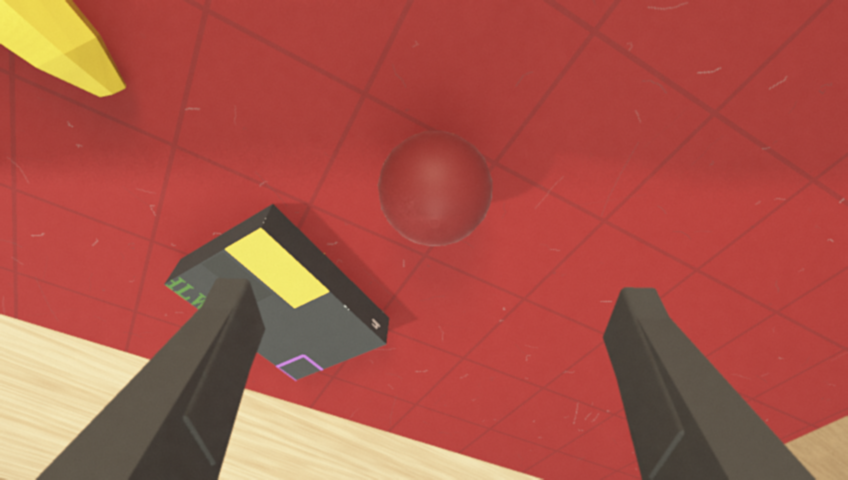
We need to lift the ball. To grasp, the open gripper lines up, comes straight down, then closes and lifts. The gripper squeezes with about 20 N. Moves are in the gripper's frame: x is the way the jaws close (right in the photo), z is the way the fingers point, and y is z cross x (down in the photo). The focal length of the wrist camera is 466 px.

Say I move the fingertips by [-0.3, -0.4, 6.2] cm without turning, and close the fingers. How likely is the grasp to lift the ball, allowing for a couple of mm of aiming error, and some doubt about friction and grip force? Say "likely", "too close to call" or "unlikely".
too close to call

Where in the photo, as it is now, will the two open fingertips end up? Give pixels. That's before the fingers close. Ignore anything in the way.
[302, 164] and [556, 168]
